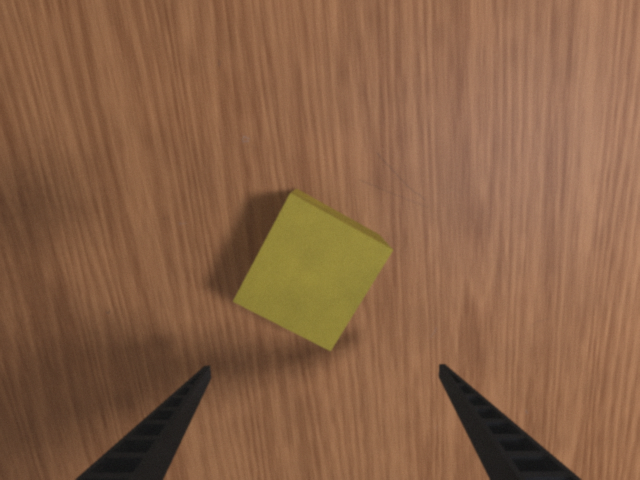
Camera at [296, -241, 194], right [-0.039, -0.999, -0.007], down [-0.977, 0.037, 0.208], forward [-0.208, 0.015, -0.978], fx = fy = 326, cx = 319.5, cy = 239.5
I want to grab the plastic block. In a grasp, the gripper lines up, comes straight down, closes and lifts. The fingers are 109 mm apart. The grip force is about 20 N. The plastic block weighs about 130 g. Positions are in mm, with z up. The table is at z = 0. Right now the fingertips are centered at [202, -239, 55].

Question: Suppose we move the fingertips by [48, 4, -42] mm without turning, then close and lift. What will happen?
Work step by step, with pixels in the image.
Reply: Open fingertips: [219, 253] and [409, 251]
Their height above the table: 13 mm
Way in: clear.
The fingers overlap it by 26 mm from their tips.
Width at the pads: 69 mm
Once gripped, the pads press on it about 25° from head-on.
Weight: about 130 g
Center of mass: [312, 265], 7 mm horizontally from the middle of where it's gripped
The pads can hold that.
Answer: It's held firmly, and lifts cleanly.
